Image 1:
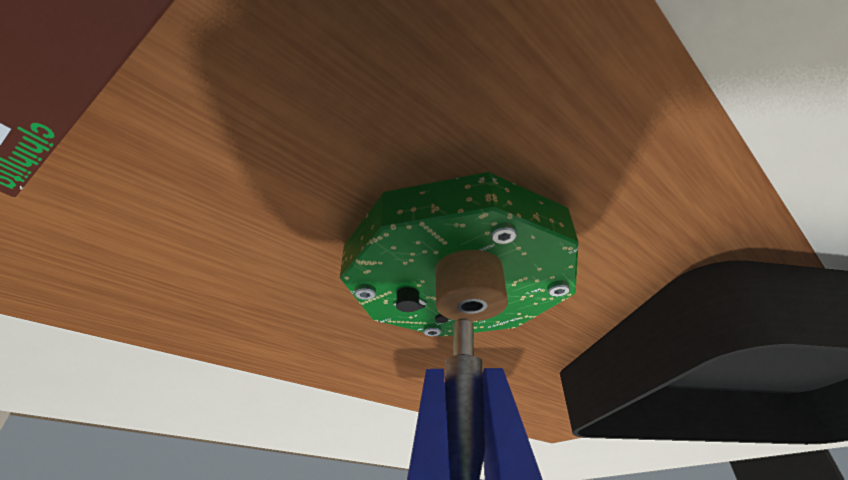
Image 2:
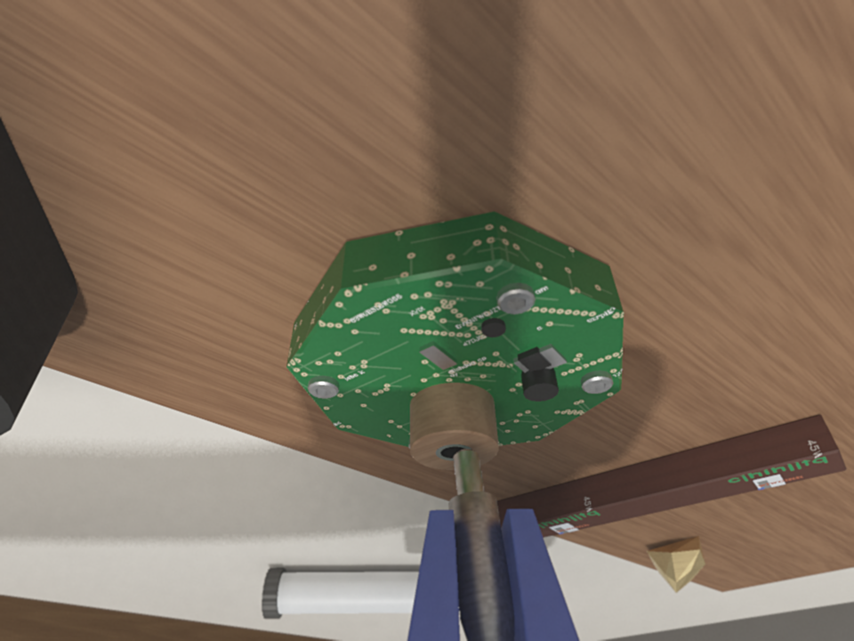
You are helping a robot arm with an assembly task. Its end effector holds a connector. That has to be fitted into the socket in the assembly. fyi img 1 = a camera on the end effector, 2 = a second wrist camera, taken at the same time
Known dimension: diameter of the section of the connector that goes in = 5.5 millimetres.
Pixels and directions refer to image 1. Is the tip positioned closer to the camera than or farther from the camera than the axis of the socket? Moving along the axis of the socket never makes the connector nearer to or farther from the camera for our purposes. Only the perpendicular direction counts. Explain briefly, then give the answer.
Image 1: tip at (463, 320), socket at (472, 306)
Image 2: tip at (465, 453), socket at (454, 452)
Let g be the gap along the axis, d the offset away from image 1's camera, and s the offset to the right in image 1
s ≈ -2.7 mm
In image 1 it looks 3.8 mm out along the axis: 0.89 g + 0.46 d + 0.01 s = 3.8
In image 2 it looks 0.3 mm out along the axis: 0.91 g - 0.42 d + 0.03 s = 0.3
Solving: g = 2.2 mm, d = 4.0 mm
So: Farther
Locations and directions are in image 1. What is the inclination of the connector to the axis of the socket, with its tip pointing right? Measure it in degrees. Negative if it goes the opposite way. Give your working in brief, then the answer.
Tip at (463, 320)
30 mm back along its center line: (464, 440)
If it were straight, that would be at (472, 438)
The difference has a component of 8.7 px left
At about 4.23 px/mm, that's 8.7 / 4.23 = 2.1 mm
Its back end leans asin(2.1 / 30) = 4° that way, so its tip points right
So: 4
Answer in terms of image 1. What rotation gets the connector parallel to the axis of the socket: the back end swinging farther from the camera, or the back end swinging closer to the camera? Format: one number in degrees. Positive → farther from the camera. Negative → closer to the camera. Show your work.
If it were straight, the connector would be seen about 64° from end-on
It's seen about 69° from end-on
Its back end leans 69 - 64 = 5° farther from the camera, so its tip points closer to the camera
So: -5
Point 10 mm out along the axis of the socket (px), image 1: (475, 340)
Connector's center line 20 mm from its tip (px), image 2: (478, 547)
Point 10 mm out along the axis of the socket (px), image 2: (456, 496)
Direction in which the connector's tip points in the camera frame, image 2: [-0.07, -0.73, 0.68]
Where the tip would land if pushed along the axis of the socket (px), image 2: (465, 443)
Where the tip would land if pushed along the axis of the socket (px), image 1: (463, 313)
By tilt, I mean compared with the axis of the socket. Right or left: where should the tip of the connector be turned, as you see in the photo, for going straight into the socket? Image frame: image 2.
right
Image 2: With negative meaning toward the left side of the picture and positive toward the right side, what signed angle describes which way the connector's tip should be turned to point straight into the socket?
+4°
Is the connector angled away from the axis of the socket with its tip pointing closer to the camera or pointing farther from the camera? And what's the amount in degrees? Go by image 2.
4 deg farther
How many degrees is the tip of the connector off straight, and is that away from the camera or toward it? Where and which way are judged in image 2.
4°, away from the camera
